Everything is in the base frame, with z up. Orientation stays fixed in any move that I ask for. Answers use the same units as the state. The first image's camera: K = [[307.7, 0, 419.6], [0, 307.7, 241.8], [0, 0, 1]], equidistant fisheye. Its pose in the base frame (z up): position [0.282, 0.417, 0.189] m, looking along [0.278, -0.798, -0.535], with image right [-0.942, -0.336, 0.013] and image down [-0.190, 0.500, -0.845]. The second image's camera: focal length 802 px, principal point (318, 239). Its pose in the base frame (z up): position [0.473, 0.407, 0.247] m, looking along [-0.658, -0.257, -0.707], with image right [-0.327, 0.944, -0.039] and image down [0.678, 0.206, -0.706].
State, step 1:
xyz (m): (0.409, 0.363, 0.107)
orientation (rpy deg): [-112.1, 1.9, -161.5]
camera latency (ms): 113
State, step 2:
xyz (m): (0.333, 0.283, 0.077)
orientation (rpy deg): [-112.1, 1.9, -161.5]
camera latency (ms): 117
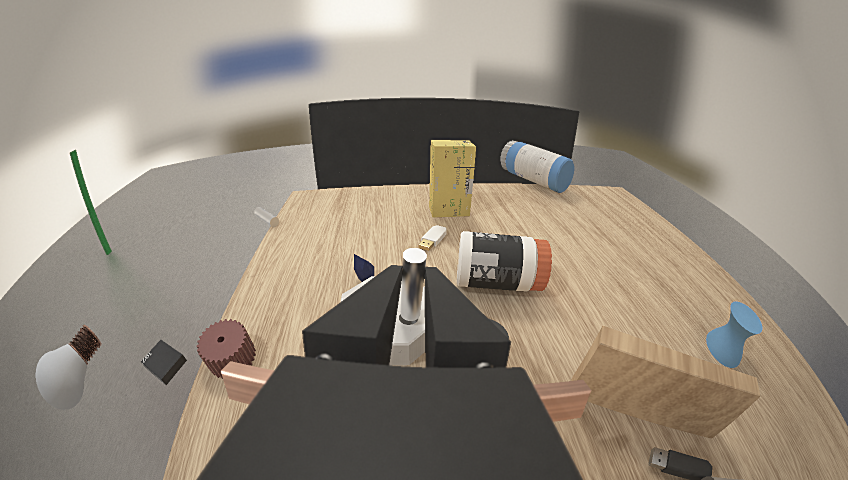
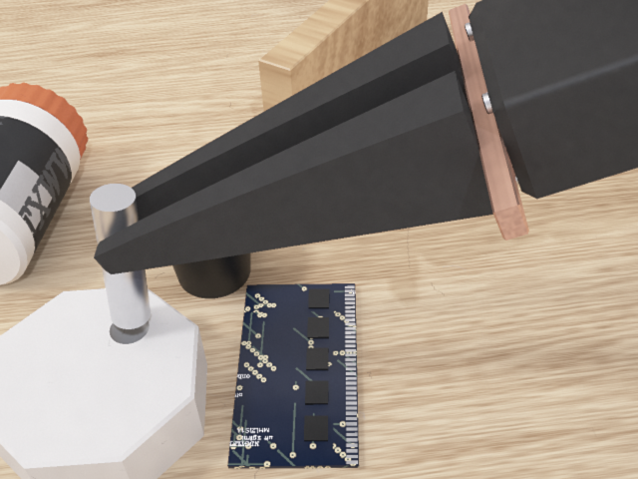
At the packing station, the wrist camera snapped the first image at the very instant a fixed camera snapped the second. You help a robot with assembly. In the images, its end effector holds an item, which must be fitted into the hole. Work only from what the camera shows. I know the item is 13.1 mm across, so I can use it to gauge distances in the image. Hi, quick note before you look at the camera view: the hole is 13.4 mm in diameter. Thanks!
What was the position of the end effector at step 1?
(0.409, 0.363, 0.107)

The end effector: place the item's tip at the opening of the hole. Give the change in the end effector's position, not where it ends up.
(0.002, -0.001, -0.006)
